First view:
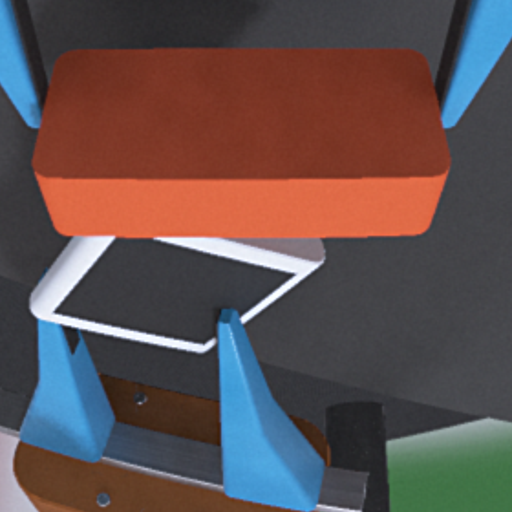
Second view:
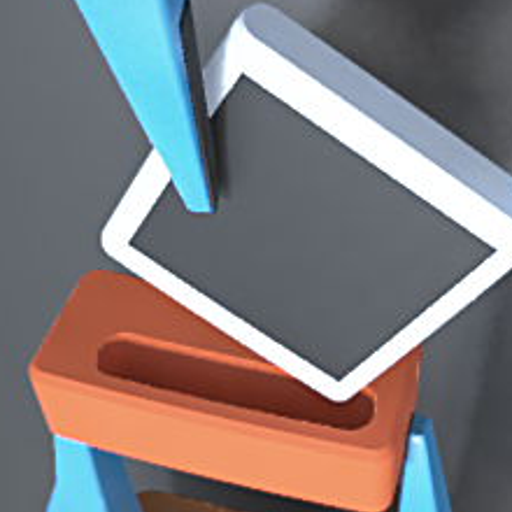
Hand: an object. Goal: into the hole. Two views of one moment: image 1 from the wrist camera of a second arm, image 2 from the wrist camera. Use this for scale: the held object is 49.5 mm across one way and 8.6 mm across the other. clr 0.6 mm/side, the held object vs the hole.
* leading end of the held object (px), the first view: [225, 224]
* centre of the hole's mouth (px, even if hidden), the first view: [222, 198]
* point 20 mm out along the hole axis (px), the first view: [225, 254]
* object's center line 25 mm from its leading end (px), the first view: [171, 277]
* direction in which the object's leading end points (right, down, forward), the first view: [0.51, -0.60, -0.61]
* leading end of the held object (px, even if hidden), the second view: [230, 311]
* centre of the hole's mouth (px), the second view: [231, 380]
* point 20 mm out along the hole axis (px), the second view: [221, 304]
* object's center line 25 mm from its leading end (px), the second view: [301, 233]
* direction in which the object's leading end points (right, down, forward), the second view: [-0.52, 0.57, 0.63]
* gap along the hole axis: 14.2 mm
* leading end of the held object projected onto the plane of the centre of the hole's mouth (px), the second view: [237, 364]
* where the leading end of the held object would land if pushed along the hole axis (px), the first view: [224, 182]
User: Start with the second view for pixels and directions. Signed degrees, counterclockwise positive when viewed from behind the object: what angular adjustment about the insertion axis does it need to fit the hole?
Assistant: +3
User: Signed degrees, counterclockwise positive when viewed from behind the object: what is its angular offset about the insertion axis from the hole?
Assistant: -3
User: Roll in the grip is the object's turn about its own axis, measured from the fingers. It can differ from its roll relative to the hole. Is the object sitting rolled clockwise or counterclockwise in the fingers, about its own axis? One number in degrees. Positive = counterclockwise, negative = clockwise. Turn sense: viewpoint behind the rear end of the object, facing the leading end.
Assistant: -19
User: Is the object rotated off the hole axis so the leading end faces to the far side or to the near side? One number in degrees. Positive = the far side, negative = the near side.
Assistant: 14
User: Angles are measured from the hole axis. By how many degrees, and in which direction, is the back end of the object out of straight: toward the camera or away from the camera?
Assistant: 14°, toward the camera
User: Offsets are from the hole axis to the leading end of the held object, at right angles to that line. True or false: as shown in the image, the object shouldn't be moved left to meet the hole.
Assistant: False
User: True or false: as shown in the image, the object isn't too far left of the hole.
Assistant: True
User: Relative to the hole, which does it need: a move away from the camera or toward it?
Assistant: toward
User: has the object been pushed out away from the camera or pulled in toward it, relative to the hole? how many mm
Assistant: pushed out away from the camera, 3.4 mm
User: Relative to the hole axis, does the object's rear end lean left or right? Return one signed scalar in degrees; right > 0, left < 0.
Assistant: 28
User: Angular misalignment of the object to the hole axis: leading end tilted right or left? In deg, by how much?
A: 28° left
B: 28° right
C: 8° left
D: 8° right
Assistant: A
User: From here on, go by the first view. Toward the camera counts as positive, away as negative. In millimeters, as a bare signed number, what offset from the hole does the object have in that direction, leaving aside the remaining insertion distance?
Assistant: -3.6
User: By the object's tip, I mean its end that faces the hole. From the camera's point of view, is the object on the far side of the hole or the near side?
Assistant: The far side
